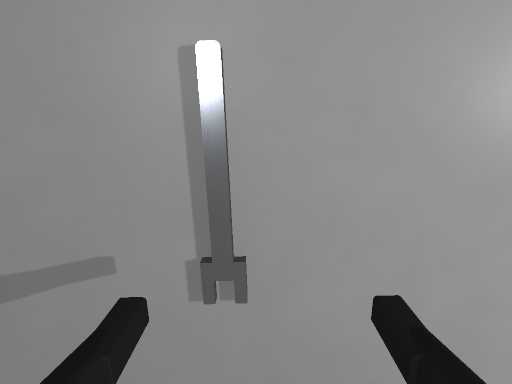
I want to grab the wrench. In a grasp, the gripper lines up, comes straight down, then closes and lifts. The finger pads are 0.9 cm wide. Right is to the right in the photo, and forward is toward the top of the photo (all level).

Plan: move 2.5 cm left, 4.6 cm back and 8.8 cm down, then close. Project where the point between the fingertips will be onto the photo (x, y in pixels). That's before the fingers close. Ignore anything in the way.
(223, 283)

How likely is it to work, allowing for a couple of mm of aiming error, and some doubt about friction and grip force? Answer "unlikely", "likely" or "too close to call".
unlikely

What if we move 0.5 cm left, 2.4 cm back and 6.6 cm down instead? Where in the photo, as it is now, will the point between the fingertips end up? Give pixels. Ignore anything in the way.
(250, 273)

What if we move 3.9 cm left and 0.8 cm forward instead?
(155, 290)

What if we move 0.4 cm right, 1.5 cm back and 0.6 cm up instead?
(270, 353)

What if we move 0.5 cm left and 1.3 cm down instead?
(247, 288)

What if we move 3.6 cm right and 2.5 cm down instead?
(337, 273)

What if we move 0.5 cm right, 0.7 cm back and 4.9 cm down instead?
(268, 262)

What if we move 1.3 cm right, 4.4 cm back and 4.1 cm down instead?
(281, 328)

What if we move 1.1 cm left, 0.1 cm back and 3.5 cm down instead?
(237, 264)
